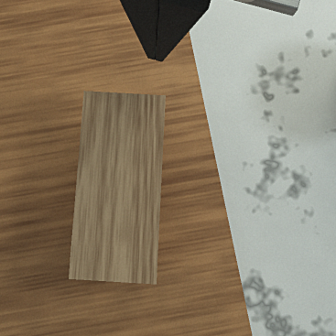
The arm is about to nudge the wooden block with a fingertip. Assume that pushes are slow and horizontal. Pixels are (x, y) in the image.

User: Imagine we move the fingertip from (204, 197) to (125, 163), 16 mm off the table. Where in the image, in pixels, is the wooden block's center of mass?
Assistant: (120, 189)

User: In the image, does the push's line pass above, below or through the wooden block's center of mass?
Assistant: Above it

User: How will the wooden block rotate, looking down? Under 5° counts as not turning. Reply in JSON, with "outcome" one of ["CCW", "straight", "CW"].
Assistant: {"outcome": "CCW"}
